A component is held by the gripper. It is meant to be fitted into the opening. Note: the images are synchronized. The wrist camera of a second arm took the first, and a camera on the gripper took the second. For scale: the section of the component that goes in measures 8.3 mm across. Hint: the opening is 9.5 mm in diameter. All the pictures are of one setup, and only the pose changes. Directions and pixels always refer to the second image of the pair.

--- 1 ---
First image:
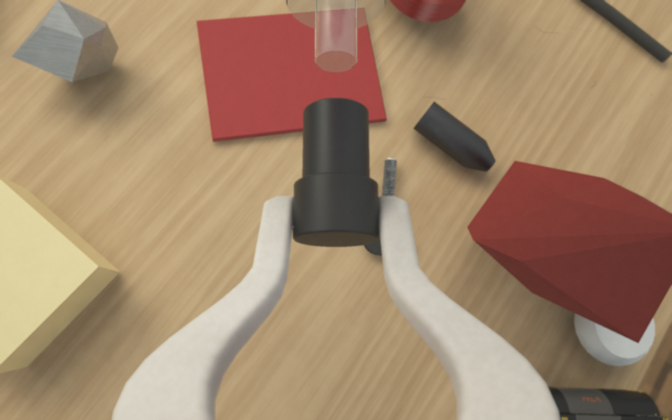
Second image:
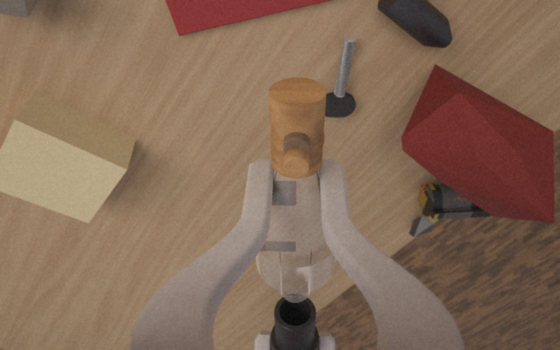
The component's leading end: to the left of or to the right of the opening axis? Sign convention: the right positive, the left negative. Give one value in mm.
0.0
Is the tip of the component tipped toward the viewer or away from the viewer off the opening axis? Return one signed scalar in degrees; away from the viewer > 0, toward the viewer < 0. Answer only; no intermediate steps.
0
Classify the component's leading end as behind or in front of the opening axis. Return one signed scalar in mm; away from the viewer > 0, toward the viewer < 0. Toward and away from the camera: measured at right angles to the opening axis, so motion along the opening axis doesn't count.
0.0
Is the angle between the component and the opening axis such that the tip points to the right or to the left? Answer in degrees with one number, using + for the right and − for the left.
0
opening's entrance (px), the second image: (295, 311)
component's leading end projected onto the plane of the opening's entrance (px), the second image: (295, 311)
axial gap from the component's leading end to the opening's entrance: 10.6 mm

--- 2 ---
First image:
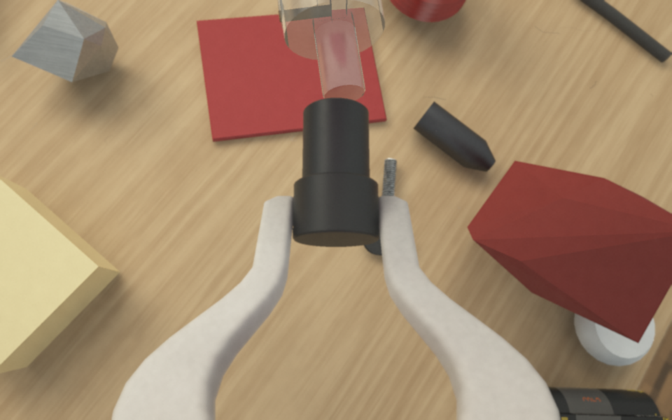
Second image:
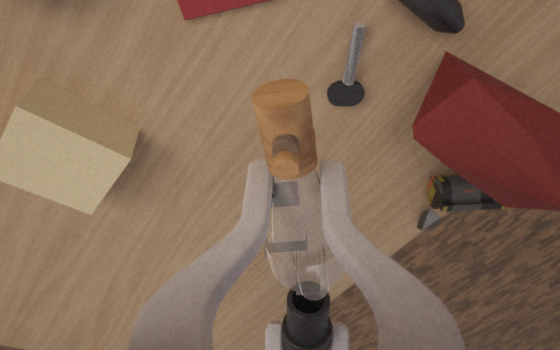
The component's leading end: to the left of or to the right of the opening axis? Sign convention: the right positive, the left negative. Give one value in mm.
1.6
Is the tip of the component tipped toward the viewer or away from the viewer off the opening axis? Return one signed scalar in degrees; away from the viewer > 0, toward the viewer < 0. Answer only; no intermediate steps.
2
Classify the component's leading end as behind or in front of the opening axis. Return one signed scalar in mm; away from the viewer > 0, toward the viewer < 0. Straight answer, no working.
1.0
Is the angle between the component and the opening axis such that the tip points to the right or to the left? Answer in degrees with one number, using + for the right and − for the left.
8
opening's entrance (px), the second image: (308, 298)
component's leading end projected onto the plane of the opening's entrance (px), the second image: (314, 296)
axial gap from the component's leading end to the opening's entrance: 4.0 mm

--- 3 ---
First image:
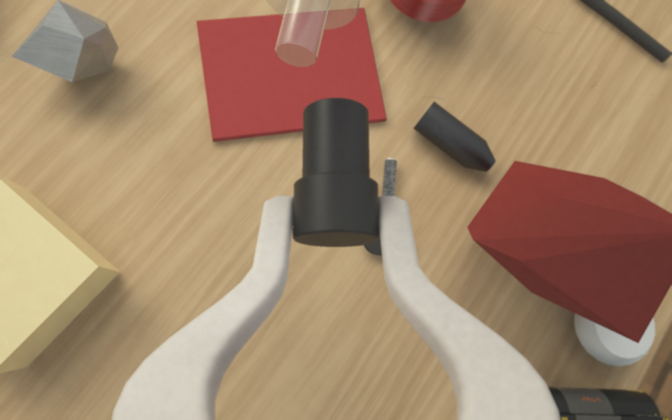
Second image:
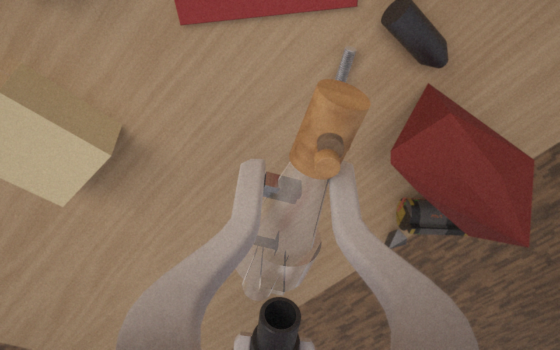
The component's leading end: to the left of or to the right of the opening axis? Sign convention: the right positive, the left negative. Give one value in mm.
-7.9
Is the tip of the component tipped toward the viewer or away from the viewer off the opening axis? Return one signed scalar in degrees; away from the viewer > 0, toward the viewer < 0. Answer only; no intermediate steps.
-2
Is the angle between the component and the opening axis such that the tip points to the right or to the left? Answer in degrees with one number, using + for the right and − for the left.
-11
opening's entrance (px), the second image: (280, 314)
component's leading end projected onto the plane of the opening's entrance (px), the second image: (253, 311)
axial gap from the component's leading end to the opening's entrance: 12.0 mm

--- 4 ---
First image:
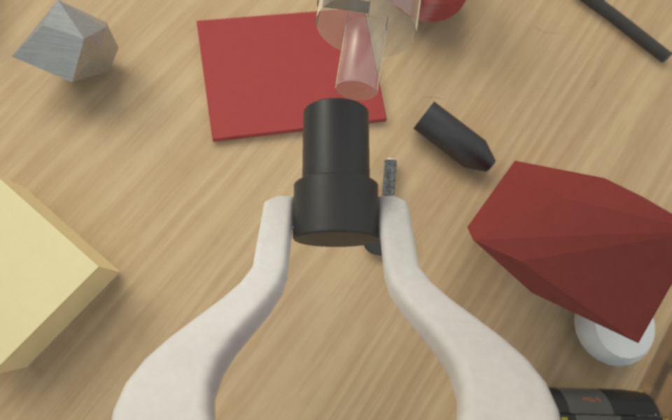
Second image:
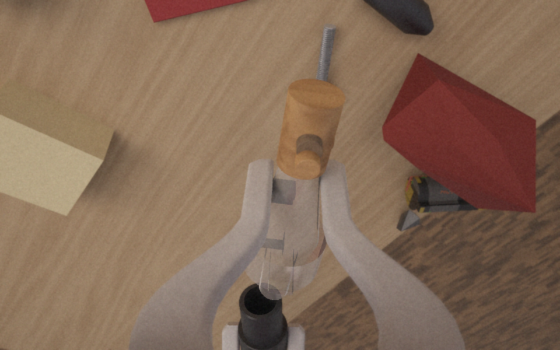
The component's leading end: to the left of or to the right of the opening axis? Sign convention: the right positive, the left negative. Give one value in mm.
4.0
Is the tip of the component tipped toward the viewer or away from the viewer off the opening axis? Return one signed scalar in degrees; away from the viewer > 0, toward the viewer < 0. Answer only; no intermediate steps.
2
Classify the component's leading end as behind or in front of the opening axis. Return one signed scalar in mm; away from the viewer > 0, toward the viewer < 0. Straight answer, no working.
0.5
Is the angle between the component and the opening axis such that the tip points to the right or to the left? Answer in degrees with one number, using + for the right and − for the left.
-9
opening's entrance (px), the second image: (260, 300)
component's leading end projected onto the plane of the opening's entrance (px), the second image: (274, 297)
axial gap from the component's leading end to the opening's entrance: 4.9 mm
